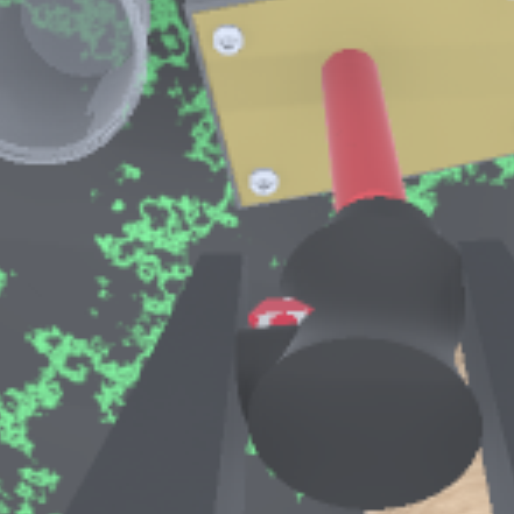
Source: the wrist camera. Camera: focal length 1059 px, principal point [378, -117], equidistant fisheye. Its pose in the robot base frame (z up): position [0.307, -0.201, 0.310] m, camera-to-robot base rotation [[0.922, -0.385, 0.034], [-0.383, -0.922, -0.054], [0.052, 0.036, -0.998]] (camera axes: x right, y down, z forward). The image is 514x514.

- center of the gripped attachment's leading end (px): [382, 248]
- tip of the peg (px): [373, 222]
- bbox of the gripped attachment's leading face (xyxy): [320, 195, 443, 298]
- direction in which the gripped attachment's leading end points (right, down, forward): [0.05, -0.19, 0.98]
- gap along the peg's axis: 19 mm
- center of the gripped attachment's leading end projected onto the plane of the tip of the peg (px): [368, 170]
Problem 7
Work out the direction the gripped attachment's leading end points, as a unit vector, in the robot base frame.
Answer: [0.16, 0.10, -0.98]
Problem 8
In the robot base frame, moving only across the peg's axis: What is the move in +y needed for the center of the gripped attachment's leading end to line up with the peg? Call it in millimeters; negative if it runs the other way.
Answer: -8
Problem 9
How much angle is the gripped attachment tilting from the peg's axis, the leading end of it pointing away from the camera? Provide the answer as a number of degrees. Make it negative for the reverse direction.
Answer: +4
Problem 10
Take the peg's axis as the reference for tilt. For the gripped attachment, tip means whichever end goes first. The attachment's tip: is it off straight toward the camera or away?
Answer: Away, by 4°.
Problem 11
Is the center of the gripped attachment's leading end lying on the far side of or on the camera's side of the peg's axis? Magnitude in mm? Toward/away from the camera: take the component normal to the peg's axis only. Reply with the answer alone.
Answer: camera's side, 9 mm
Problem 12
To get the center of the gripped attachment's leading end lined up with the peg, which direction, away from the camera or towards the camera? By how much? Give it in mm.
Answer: away, 9 mm
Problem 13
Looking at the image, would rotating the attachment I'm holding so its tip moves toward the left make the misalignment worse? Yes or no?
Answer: No
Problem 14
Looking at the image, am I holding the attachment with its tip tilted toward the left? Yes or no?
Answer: No
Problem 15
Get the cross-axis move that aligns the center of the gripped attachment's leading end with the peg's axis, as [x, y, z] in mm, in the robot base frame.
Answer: [-2.4, -8.0, -1.8]
